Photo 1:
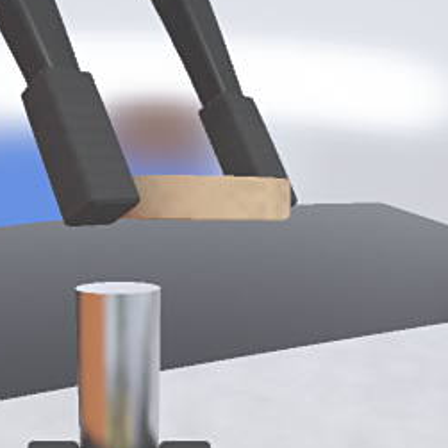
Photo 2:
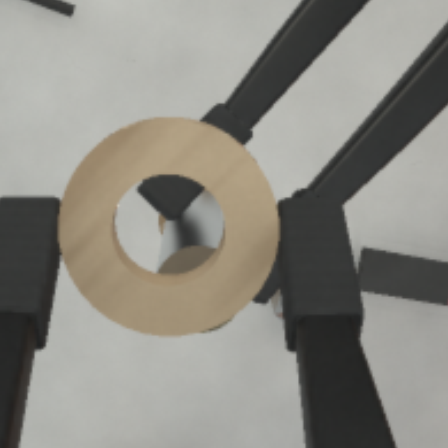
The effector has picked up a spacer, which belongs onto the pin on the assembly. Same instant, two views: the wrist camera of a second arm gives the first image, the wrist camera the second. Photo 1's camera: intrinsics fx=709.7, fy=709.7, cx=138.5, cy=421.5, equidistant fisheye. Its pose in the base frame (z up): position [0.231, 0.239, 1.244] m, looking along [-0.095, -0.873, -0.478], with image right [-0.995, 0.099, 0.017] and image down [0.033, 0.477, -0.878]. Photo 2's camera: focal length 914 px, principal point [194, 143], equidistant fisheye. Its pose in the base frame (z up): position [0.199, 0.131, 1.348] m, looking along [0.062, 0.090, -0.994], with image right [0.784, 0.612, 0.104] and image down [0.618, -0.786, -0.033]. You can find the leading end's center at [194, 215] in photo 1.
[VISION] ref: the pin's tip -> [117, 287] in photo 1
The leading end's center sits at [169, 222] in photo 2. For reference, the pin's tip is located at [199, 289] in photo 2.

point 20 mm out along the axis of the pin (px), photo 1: [117, 167]
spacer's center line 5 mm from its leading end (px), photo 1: [194, 184]
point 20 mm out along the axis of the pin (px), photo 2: [199, 328]
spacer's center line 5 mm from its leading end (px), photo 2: [168, 229]
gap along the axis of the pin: 12.2 mm
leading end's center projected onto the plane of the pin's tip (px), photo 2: [171, 207]
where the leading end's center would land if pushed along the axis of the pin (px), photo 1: [193, 293]

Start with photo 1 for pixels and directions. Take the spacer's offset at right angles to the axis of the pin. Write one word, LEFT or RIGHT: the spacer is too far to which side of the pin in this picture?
RIGHT

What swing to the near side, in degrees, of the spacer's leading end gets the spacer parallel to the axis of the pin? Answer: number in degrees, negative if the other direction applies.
+0.2

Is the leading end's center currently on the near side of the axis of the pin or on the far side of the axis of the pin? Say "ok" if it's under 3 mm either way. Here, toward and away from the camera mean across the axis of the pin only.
near side

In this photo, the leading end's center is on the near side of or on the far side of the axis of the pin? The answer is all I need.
near side
